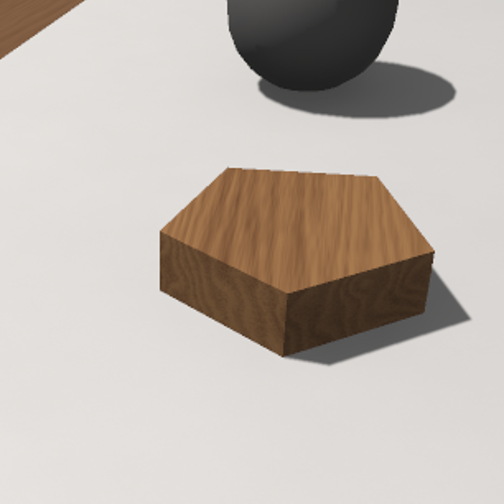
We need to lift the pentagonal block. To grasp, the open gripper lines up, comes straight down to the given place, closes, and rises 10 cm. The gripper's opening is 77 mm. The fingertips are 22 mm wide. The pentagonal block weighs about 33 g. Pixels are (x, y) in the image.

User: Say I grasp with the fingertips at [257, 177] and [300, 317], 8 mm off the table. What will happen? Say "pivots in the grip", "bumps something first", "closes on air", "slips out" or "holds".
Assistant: bumps something first
